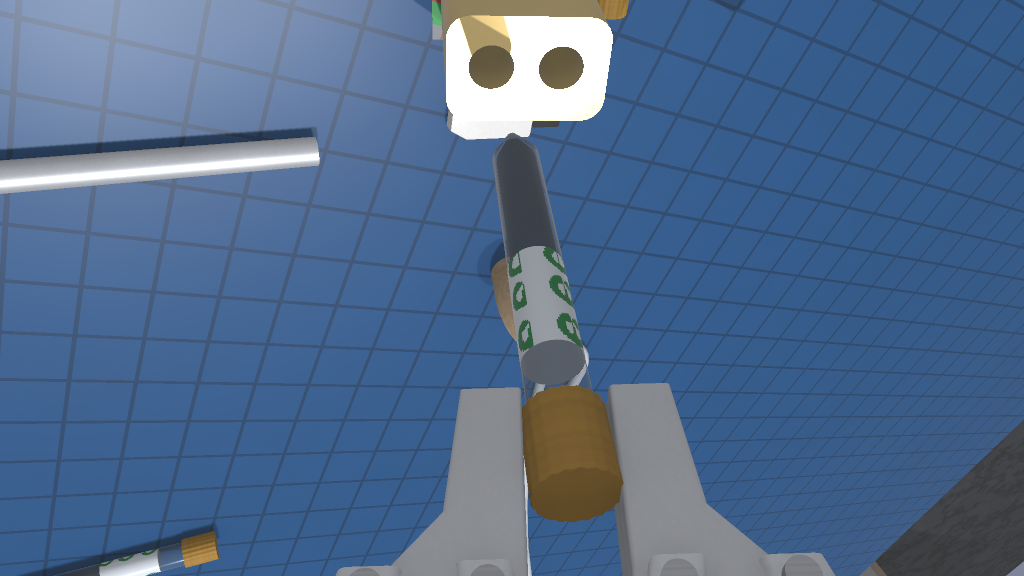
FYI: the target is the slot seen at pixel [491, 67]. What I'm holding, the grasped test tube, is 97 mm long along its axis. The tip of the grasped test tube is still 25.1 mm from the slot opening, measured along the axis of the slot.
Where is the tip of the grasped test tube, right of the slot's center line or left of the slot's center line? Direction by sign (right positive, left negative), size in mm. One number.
2.0
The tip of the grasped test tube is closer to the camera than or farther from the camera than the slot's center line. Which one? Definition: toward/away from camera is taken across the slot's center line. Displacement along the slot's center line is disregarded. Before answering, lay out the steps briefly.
Tip at (512, 137), slot at (491, 67)
Gap along the axis ≈ 25.1 mm
Pushed straight in, it lands at (503, 88)
Its miss has a component of 22.9 px farther from the camera
Scale that way ≈ 3.63 px/mm
Offset = 22.9 / 3.63 = 6.3 mm
Answer: Farther
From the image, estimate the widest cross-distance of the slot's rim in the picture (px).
46
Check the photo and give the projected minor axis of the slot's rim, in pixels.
43
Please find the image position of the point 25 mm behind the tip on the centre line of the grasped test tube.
(523, 198)
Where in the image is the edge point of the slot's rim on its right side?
(514, 63)
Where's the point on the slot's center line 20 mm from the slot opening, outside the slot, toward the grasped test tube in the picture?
(497, 104)
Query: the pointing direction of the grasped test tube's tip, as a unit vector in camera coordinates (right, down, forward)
[-0.09, -0.66, 0.75]
